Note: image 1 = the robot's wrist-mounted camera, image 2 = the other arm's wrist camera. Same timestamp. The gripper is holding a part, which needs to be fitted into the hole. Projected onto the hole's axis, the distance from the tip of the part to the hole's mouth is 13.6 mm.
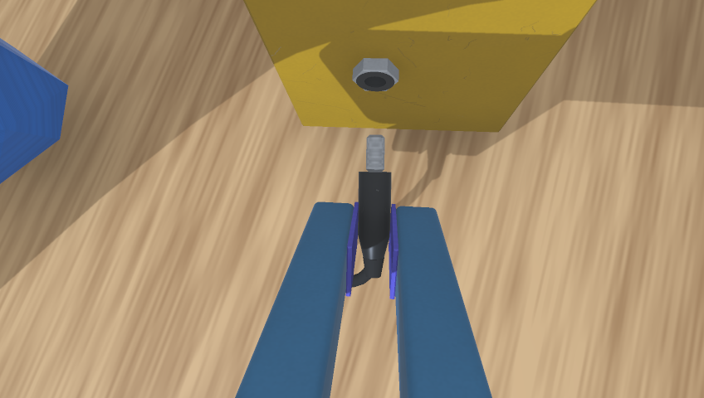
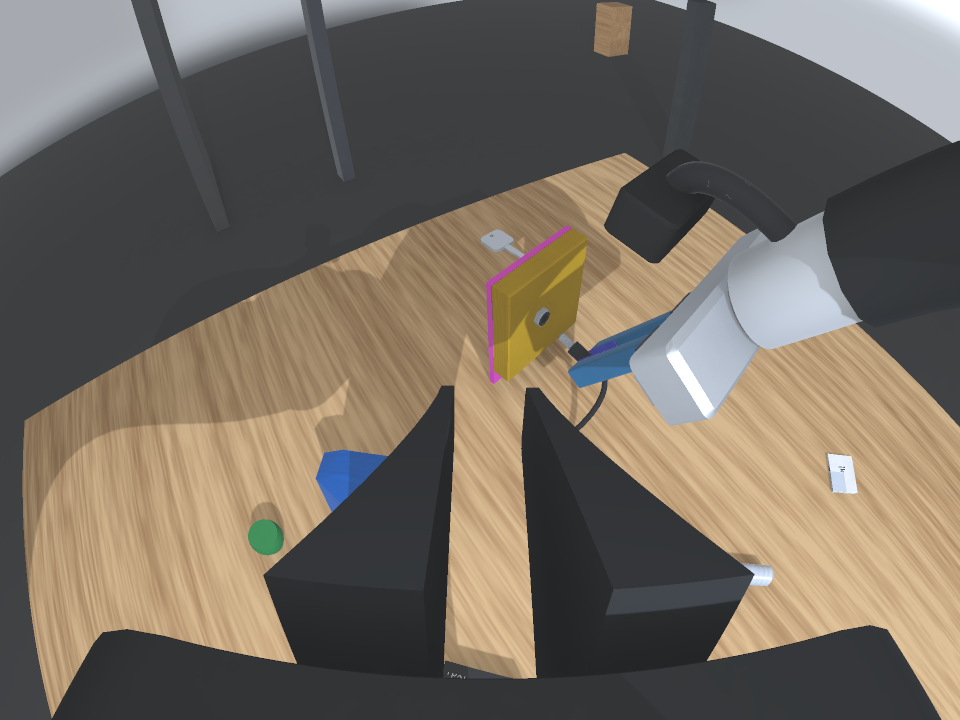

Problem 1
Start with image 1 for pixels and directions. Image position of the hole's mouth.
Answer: [375, 81]
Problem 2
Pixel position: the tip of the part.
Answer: [375, 135]
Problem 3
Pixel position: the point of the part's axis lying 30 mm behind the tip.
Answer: [374, 234]
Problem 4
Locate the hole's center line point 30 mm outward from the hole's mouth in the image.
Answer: [369, 181]
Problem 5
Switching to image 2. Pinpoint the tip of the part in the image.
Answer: [560, 335]
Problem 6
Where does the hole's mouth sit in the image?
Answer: [544, 318]
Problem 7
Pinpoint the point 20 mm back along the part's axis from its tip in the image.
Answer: [582, 355]
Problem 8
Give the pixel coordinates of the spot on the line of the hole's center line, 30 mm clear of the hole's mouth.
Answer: [580, 342]
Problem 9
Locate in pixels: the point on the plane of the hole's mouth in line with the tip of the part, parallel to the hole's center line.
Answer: [544, 324]
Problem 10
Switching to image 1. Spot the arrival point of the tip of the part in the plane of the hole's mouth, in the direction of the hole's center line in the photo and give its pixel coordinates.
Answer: [377, 93]
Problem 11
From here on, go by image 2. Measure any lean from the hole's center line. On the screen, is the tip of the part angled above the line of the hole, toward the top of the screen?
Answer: Yes
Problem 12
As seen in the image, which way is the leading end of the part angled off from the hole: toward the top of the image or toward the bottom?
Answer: top
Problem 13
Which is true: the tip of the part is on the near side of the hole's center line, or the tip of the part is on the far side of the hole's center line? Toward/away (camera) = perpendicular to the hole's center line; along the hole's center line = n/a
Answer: Far side
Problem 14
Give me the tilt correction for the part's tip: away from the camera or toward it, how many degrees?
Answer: Away from the camera, 16°
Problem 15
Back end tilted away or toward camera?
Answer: away
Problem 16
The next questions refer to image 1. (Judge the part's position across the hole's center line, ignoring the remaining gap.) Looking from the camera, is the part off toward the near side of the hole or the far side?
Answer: Far side
